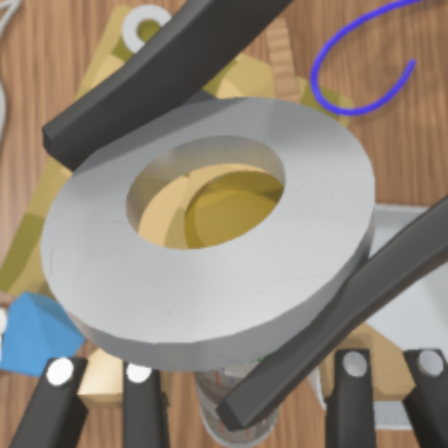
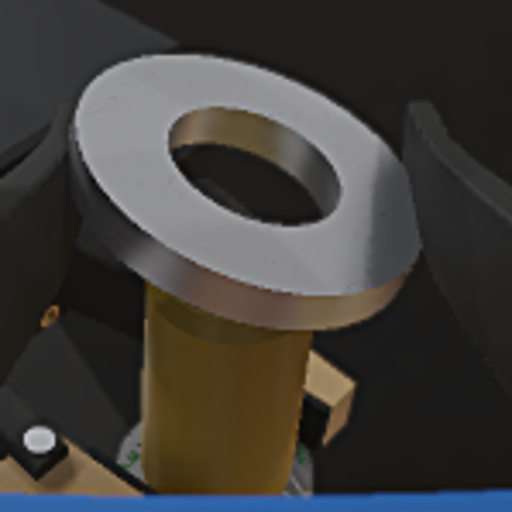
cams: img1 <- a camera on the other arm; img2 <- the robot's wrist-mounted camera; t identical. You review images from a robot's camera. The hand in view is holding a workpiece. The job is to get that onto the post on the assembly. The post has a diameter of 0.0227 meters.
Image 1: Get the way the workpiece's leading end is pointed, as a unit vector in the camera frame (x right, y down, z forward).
[0.17, 0.81, 0.56]
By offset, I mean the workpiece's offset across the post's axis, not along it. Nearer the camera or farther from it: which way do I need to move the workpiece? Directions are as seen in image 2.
Nearer the camera.
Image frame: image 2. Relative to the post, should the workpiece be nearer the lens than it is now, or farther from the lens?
Nearer
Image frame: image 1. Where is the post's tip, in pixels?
(248, 214)
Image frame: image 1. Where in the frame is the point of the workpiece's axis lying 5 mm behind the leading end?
(206, 190)
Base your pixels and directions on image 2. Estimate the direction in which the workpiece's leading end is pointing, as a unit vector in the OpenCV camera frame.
[-0.33, 0.80, 0.51]
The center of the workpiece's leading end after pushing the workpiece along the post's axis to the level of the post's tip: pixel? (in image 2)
(236, 238)
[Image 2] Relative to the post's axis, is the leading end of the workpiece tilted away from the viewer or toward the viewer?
Toward
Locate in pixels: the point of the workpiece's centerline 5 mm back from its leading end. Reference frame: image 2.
(252, 171)
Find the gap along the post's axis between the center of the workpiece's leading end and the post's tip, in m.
0.007
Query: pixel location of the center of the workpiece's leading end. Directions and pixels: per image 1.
(213, 213)
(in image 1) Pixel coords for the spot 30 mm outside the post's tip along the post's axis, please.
(255, 80)
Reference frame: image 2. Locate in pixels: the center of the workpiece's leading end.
(239, 200)
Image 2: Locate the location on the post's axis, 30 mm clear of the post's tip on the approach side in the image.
(251, 81)
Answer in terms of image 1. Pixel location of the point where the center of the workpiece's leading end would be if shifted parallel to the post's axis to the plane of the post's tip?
(215, 235)
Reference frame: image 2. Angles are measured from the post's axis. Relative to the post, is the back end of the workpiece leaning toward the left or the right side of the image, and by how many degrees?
Toward the right side, 15.6 degrees
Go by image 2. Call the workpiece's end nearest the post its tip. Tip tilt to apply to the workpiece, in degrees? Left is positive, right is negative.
-15.6°
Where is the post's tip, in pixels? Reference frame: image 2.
(233, 272)
